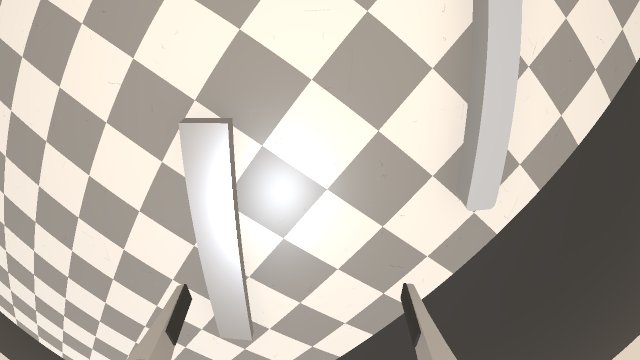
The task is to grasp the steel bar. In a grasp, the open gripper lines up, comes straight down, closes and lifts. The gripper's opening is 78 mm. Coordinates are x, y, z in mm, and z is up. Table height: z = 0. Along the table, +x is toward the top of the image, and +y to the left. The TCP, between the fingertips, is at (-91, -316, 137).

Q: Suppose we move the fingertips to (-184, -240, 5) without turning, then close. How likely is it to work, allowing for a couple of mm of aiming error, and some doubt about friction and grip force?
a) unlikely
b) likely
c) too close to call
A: b

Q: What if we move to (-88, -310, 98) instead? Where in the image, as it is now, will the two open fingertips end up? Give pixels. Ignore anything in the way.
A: (201, 225) and (370, 223)

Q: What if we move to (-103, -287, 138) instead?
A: (133, 305) and (319, 317)
